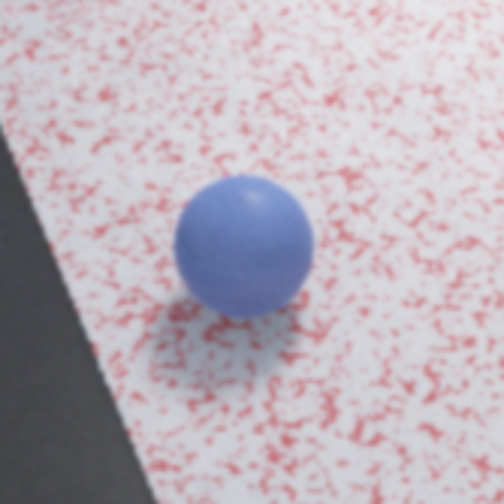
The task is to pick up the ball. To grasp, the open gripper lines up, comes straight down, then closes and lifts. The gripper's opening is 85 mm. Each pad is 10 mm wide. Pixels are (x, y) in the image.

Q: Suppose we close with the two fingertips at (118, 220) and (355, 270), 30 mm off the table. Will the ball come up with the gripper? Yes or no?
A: Yes
